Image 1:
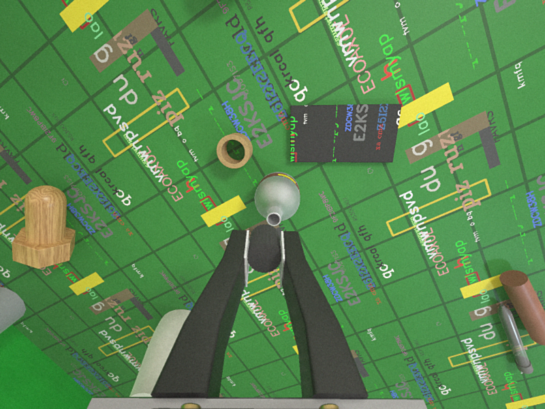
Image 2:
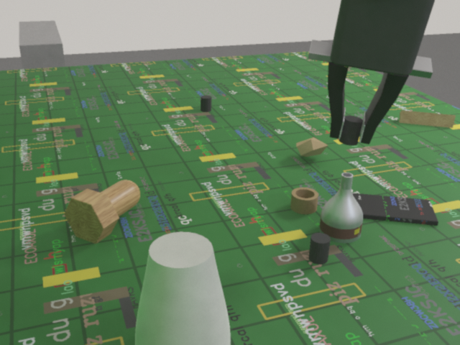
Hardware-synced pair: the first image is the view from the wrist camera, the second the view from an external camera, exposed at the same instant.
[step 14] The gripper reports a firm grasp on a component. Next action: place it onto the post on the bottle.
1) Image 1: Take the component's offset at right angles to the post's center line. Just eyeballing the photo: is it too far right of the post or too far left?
It's too far left.

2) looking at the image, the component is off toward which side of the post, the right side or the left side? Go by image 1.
the left side

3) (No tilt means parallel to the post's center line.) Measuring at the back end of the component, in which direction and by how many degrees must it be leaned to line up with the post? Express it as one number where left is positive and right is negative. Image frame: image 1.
+5°

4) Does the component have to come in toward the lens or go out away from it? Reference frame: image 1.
out

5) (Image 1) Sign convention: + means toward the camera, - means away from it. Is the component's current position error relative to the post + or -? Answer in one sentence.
The error is +.

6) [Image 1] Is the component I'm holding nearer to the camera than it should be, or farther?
It's nearer than it should be.
